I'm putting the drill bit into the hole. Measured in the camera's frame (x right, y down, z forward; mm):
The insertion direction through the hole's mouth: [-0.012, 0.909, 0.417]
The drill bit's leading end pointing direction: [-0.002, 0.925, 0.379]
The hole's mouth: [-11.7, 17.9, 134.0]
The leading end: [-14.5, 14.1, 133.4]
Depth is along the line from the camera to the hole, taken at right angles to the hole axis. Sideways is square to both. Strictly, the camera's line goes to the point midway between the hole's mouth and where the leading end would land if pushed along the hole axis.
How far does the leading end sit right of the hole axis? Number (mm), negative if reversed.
-3
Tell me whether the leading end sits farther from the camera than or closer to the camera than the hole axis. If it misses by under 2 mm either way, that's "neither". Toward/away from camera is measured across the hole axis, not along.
neither
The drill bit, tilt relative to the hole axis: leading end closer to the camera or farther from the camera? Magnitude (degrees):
Closer, 2°
